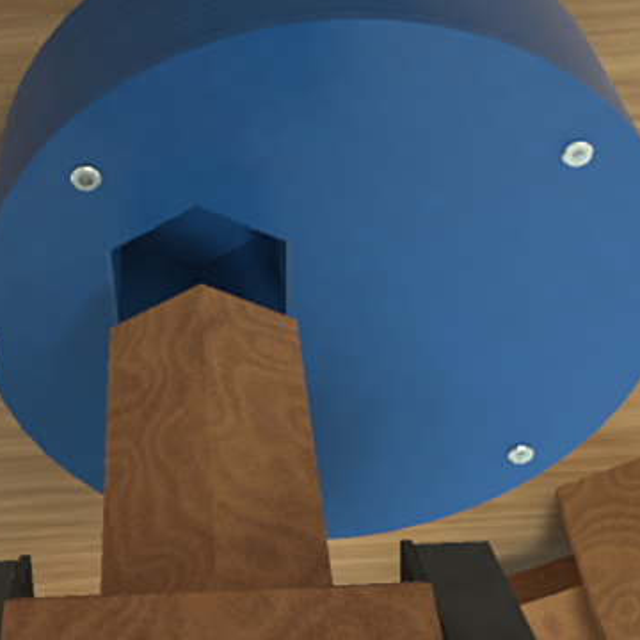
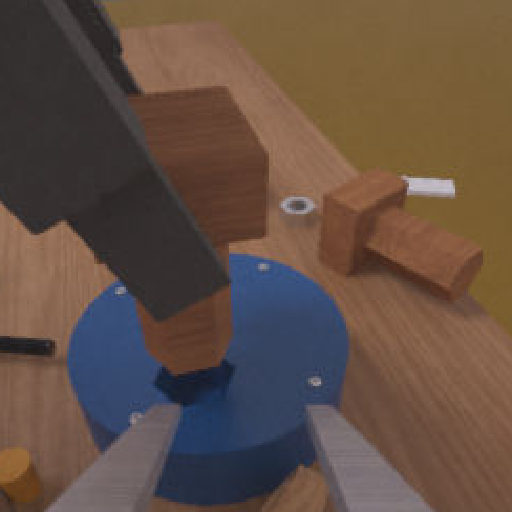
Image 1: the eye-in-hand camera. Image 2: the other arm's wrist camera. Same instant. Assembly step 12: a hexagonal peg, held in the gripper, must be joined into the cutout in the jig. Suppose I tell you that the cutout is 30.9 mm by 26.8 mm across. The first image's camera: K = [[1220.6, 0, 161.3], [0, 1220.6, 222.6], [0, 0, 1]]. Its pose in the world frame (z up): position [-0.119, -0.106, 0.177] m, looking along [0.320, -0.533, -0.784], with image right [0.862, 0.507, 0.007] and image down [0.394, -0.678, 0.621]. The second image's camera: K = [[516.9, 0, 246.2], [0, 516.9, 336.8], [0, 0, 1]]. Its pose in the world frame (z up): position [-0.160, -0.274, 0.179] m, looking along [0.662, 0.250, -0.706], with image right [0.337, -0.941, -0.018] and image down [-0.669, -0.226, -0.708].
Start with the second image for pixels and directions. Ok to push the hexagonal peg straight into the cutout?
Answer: Yes. It's lined up and straight, so push it straight in.
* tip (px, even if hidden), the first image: [204, 359]
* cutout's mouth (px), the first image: [200, 287]
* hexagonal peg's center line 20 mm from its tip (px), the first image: [210, 466]
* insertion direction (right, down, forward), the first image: [-0.01, -0.62, 0.78]
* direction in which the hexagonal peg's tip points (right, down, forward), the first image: [-0.01, -0.62, 0.78]
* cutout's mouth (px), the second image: [194, 374]
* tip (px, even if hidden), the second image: [190, 344]
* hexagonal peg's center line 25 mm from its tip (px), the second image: [182, 288]
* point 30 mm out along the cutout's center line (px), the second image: [186, 314]
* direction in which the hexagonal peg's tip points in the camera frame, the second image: [0.02, 0.71, 0.71]
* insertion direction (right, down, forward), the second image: [0.02, 0.71, 0.71]
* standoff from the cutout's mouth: 15.7 mm
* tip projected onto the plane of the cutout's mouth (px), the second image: [194, 373]
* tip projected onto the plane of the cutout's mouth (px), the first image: [201, 287]
